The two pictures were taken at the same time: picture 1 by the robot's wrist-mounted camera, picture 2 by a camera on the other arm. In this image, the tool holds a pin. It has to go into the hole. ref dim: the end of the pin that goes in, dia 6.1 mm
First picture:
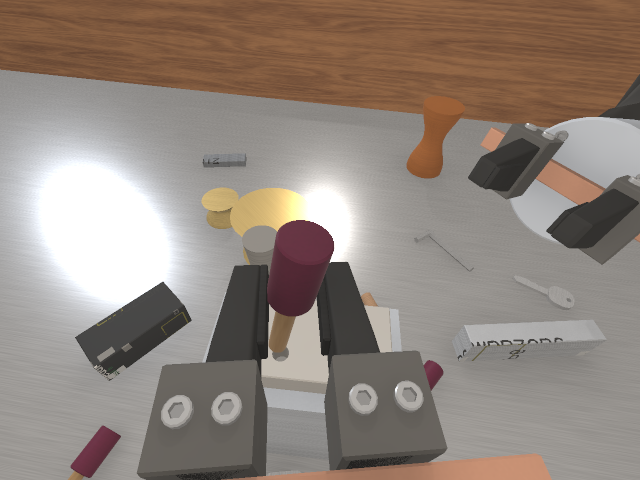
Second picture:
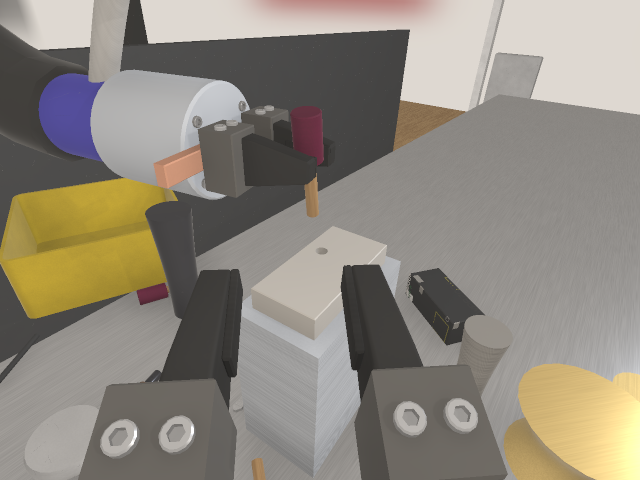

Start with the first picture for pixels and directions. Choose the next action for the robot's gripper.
Tilt the pin's top 10° left, pivoting on its bottom. Shift the pin 0.7 mm right and 5.6 mm to the far side. Then push it straight in.
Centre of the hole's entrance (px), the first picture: x=280, y=353
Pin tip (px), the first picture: x=277, y=343
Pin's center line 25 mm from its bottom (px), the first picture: x=288, y=304
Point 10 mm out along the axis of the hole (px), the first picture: x=279, y=341
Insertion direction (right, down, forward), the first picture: [-0.04, 0.67, 0.74]
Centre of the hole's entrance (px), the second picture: x=321, y=250
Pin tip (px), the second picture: x=312, y=213
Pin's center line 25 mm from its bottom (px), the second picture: x=309, y=169
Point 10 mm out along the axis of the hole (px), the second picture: x=322, y=234
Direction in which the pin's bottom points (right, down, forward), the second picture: [0.04, 0.75, 0.65]
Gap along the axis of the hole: 20.6 mm
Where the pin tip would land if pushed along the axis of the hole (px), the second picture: x=311, y=248
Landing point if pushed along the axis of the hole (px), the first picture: x=280, y=367
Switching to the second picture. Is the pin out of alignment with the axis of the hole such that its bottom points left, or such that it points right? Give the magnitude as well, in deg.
4° right
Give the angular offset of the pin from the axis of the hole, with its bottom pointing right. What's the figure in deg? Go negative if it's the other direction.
+4
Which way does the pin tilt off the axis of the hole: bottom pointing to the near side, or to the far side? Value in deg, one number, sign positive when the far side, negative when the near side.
+9
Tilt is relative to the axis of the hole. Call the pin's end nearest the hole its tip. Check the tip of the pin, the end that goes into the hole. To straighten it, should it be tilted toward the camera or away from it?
Toward the camera
